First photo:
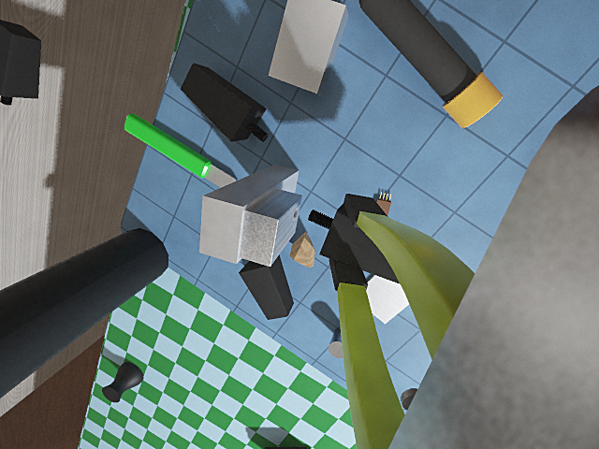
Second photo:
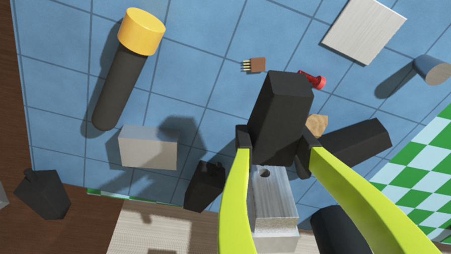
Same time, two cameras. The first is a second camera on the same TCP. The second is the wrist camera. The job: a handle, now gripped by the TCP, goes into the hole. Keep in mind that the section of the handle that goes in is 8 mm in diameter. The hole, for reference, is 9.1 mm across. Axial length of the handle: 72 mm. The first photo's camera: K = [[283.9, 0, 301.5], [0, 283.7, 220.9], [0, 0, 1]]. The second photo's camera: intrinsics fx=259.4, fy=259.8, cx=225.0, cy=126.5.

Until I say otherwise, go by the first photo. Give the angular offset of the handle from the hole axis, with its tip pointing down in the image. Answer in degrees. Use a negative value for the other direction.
-9

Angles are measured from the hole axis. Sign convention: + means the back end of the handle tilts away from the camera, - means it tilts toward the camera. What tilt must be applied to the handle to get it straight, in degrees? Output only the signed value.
+4

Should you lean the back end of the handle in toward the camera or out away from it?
away

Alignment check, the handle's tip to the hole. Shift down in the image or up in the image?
Down

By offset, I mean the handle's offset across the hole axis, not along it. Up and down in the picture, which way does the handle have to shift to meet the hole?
Down

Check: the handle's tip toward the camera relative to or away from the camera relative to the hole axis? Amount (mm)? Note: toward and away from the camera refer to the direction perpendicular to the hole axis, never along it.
Away, 1.4 mm
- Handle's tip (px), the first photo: (310, 214)
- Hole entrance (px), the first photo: (295, 215)
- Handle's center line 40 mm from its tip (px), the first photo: (369, 241)
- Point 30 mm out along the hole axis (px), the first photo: (340, 228)
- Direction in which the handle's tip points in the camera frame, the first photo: [-0.88, -0.41, 0.22]
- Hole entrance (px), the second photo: (264, 172)
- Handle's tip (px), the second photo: (261, 161)
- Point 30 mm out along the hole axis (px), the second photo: (268, 143)
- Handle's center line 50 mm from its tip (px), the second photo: (279, 112)
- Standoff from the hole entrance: 9.3 mm
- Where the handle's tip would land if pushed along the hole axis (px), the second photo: (260, 170)
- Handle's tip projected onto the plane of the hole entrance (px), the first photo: (296, 210)

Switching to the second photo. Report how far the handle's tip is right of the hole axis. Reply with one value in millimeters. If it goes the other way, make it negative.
-2.9

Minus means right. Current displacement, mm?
2.9 mm
